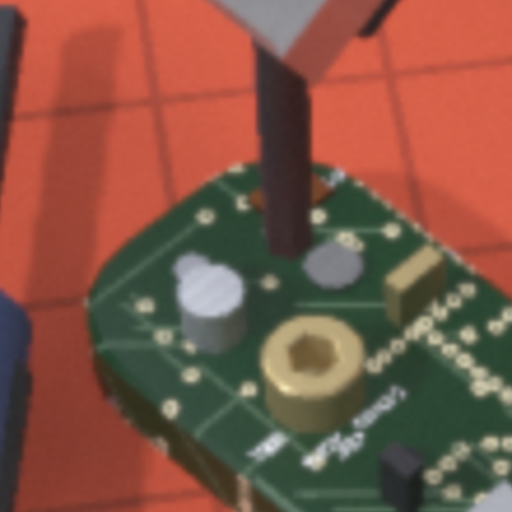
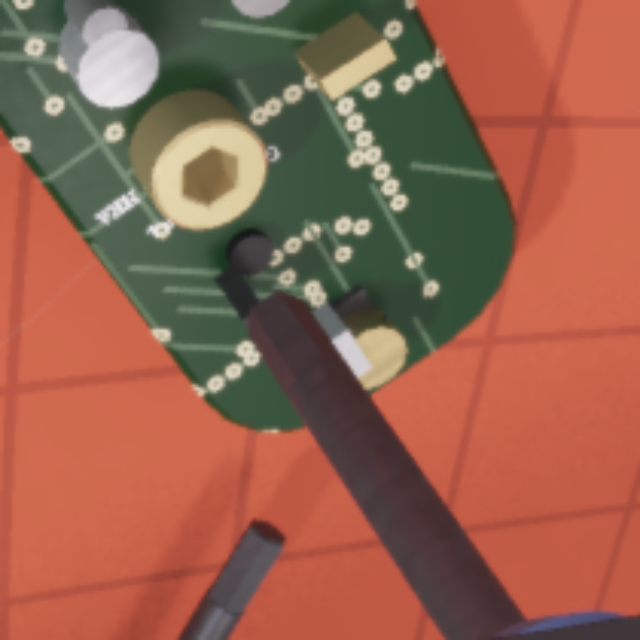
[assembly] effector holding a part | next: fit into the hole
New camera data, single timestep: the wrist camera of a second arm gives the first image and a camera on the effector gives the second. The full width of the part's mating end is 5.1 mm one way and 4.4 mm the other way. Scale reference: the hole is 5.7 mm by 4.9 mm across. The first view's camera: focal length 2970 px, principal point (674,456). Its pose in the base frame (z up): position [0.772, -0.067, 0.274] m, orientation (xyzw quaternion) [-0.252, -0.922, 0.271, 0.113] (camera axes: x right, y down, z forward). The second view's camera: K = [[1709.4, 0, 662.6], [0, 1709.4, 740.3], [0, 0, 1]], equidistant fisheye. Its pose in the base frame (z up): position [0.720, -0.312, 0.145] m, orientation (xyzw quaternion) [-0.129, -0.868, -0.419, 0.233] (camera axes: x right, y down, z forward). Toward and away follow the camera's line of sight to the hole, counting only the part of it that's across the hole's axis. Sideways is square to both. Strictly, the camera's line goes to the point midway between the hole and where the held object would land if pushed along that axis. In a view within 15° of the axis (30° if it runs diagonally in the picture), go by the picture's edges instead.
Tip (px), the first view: (288,242)
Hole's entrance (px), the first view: (313,354)
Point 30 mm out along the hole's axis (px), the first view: (304,173)
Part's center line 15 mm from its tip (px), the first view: (285,149)
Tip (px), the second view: (273,315)
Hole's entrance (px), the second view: (211,177)
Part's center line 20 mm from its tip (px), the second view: (376,468)
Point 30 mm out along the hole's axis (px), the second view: (343,353)
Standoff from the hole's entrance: 21.4 mm
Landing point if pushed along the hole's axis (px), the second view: (187,193)
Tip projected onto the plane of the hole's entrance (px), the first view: (296,367)
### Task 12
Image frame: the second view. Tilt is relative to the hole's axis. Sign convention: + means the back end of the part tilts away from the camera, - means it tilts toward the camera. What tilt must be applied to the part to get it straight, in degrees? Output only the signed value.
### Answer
-2
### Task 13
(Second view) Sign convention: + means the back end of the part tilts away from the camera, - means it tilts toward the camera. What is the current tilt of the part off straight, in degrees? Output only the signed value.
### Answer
+2
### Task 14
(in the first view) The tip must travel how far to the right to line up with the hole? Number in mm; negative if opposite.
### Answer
1.9
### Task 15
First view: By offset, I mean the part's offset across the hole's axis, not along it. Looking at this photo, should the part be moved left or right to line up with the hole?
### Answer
It should be moved right.
